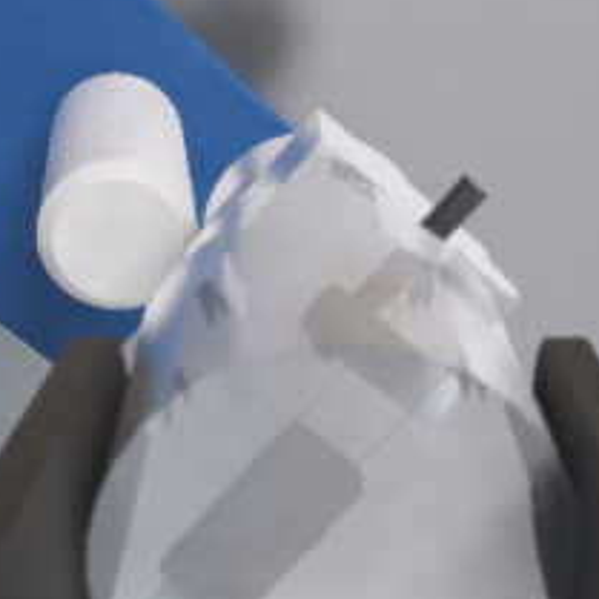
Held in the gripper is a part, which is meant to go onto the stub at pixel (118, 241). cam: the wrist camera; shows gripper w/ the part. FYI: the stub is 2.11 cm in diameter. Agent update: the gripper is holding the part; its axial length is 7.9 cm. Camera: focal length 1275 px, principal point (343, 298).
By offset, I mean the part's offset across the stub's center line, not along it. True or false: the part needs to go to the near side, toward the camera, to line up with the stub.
True
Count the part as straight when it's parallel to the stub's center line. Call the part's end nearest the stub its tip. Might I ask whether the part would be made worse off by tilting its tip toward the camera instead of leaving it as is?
No
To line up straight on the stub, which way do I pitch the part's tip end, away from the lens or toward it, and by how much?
Toward the lens, 4°
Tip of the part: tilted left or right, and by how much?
Right by 6°
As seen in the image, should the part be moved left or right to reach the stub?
Left
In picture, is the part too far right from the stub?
Yes
